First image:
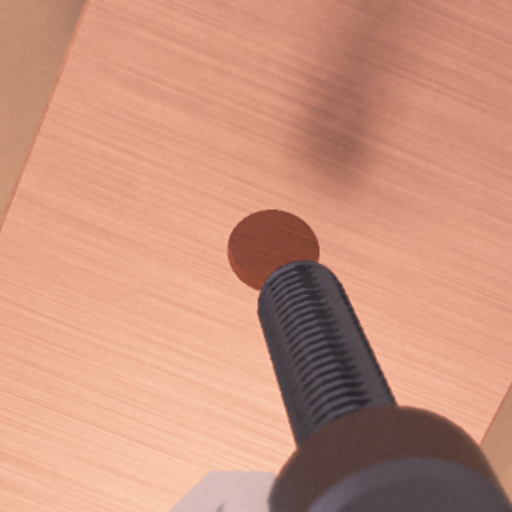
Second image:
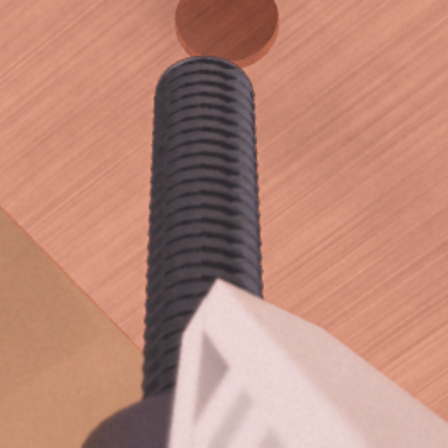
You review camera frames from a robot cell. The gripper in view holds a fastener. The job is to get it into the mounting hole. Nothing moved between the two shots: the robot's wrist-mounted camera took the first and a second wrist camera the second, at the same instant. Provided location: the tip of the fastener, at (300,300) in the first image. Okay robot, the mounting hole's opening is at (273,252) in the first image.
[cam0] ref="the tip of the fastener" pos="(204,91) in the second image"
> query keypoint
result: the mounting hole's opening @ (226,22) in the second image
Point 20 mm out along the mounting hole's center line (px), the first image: (248,373)
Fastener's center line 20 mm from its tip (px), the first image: (341,410)
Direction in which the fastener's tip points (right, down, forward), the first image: [-0.20, -0.14, 0.97]
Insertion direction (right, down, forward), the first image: [0.03, -0.26, 0.96]
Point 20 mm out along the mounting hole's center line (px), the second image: (231,134)
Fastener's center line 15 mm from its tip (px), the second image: (204,233)
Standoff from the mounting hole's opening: 7.9 mm
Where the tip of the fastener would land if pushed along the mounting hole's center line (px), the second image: (204,50)
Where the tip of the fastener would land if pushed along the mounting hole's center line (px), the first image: (307,257)
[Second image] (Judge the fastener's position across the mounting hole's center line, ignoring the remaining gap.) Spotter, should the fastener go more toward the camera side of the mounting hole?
Yes
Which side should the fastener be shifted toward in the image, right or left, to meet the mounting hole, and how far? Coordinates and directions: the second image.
Right, 1.9 mm
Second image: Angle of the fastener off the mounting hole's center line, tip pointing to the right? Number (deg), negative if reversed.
0.3
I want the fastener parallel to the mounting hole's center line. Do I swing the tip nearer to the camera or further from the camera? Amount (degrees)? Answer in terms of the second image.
14.9° further
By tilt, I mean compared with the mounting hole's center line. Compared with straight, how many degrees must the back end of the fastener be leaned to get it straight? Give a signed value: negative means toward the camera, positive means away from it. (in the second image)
-14.9°
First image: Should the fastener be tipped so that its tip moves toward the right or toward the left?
Its tip should move toward the right.
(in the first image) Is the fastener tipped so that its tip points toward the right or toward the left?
Its tip points toward the left.
